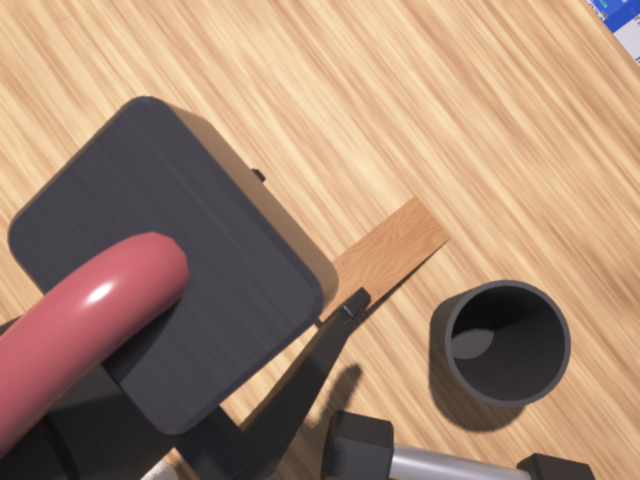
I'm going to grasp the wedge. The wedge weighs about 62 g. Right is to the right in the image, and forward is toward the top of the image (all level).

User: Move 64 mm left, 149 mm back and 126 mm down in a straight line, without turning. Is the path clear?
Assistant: Yes
